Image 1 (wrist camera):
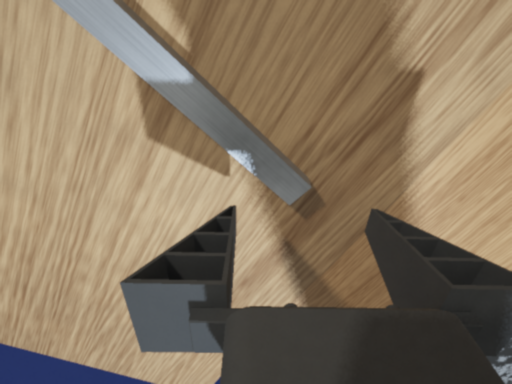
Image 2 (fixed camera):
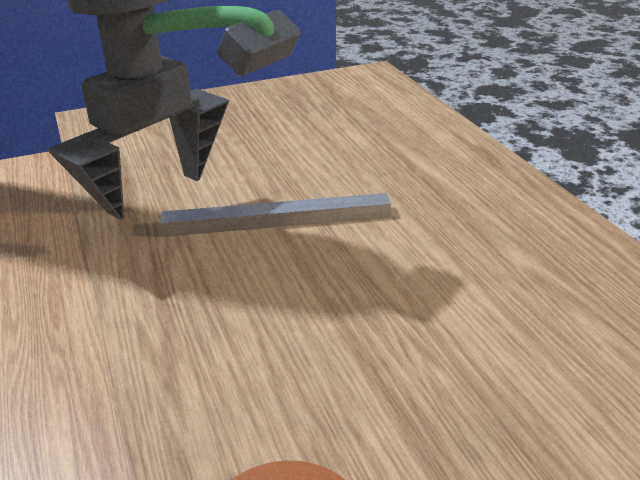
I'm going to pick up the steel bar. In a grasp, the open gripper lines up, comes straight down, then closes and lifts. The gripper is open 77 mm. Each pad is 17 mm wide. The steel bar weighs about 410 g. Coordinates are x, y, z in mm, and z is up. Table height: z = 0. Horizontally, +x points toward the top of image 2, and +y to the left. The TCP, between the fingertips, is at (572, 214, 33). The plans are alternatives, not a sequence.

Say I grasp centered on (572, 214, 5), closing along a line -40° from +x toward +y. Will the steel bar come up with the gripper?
No.

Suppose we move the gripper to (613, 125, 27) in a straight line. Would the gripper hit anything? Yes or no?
No

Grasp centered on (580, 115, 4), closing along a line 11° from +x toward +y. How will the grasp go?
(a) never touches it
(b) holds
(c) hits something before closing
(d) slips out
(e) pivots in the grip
b

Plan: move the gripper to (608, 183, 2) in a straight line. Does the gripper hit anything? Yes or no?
Yes

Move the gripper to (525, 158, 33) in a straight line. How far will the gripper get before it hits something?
All the way
